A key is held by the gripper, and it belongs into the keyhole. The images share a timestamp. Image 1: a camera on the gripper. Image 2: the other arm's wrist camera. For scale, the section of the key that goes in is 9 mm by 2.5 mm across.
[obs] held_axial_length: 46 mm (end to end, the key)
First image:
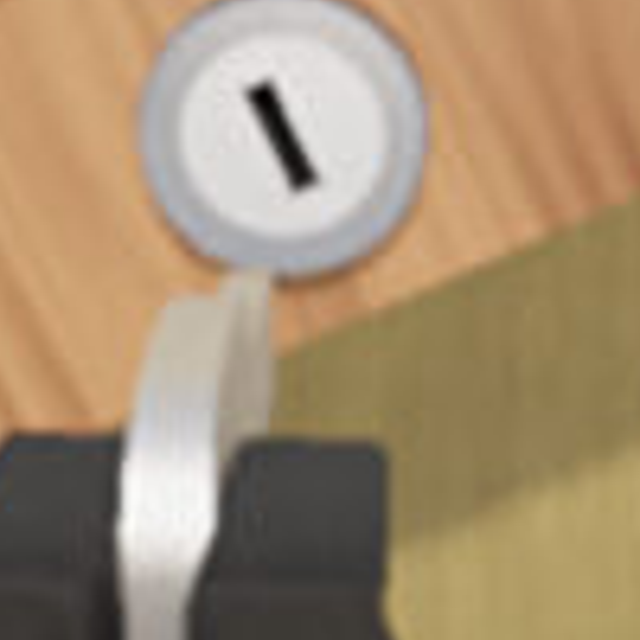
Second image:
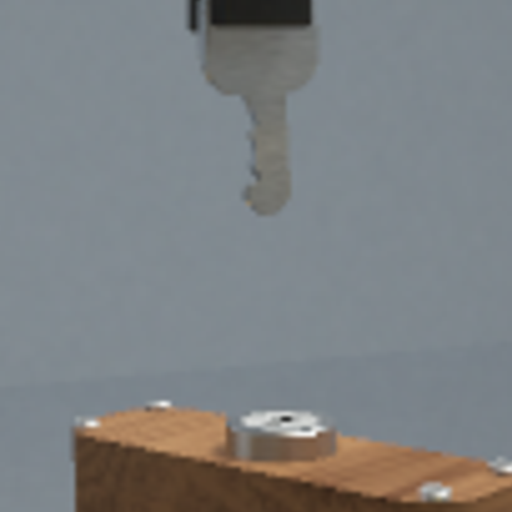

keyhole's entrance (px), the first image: (282, 136)
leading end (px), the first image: (252, 328)
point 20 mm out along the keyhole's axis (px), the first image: (260, 202)
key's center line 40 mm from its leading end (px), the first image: (182, 610)
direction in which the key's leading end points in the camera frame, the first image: [0.00, -0.33, 0.95]
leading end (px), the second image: (268, 214)
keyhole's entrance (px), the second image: (281, 420)
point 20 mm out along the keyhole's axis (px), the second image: (279, 319)
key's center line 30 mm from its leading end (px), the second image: (259, 58)
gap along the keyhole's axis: 40.7 mm
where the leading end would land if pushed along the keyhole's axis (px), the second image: (271, 423)
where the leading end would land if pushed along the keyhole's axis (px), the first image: (297, 171)

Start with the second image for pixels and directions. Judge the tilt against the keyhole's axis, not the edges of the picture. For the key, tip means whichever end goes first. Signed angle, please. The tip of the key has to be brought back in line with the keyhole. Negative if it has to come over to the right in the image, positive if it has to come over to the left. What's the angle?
2°

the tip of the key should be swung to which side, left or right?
left

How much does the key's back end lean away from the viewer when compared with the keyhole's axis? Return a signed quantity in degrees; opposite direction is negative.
-1

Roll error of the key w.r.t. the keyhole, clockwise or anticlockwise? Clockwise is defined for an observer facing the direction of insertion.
clockwise

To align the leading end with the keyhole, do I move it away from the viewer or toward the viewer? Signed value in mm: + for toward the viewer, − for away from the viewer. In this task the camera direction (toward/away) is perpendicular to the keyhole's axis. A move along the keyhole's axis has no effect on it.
-2.2

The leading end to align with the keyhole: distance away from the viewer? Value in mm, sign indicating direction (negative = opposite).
+2.2
